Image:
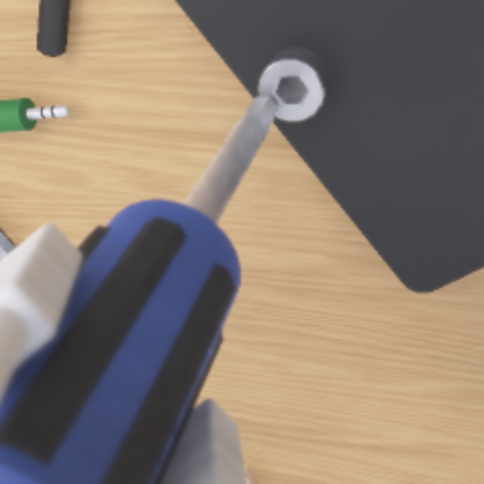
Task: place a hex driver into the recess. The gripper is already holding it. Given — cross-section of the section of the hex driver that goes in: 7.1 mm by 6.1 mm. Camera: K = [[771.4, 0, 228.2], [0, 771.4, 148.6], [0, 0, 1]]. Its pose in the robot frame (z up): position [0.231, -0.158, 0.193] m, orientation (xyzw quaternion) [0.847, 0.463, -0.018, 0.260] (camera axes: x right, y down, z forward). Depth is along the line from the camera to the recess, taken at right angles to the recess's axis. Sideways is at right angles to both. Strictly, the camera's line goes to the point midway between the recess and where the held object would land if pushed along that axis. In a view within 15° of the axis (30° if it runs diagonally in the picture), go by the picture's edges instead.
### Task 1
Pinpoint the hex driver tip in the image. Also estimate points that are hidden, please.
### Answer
(264, 108)

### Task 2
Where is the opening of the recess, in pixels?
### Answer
(290, 91)

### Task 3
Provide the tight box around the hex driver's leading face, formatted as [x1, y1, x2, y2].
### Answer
[252, 97, 276, 119]

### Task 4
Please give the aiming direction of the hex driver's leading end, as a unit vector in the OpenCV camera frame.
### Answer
[0.27, -0.42, 0.86]

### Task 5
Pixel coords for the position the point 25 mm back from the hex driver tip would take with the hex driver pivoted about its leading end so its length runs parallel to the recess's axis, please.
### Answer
(236, 154)

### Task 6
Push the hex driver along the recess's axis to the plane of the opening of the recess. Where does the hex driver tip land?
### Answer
(266, 105)

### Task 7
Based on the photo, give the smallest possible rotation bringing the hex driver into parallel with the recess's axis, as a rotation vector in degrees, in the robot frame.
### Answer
[0, 0, 0]

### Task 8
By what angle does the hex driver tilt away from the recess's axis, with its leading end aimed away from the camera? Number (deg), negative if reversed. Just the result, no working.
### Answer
0

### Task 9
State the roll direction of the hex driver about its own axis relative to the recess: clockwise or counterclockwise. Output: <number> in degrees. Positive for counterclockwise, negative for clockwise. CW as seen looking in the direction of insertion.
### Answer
0

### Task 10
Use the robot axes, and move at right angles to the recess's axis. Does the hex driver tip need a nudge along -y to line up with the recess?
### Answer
No

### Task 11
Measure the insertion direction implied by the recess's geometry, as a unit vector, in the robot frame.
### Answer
[0.00, 0.00, -1.00]

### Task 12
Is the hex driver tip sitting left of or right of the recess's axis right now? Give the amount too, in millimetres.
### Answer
3.3 mm left

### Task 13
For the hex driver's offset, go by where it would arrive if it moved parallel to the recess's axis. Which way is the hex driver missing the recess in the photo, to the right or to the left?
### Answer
It's missing it to the left.

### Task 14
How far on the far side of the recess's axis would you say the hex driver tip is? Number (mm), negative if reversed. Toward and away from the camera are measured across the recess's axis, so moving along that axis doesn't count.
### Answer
6.2

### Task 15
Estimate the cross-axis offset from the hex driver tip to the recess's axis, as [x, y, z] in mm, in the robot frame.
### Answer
[0.1, 7.0, 0.0]

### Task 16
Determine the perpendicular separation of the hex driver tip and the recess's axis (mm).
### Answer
7.0
